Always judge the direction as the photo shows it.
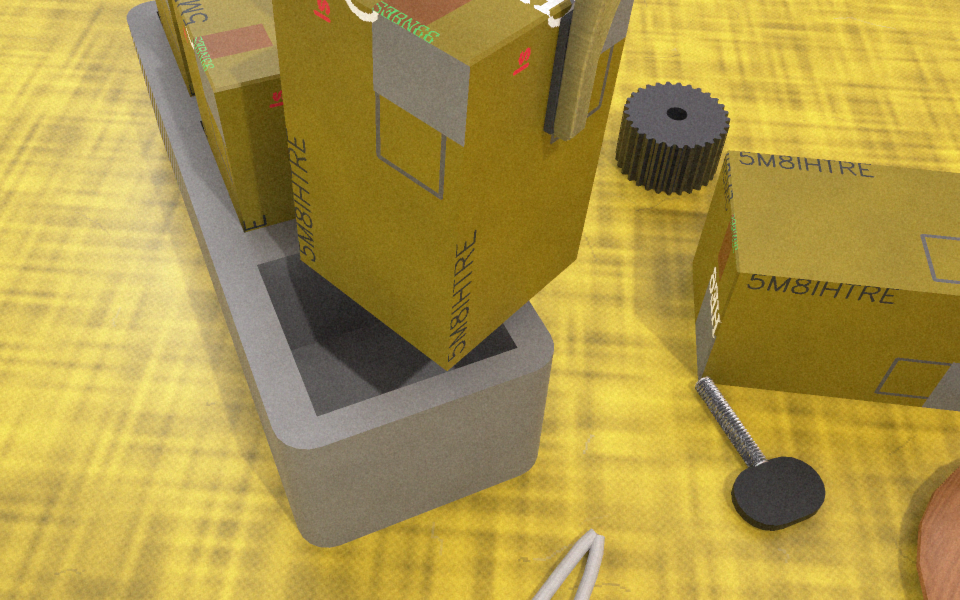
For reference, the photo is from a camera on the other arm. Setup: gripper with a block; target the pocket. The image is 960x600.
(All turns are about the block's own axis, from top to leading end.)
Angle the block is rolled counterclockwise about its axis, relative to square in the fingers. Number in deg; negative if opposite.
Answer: -3
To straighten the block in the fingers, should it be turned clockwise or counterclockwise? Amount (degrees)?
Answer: 3° counterclockwise
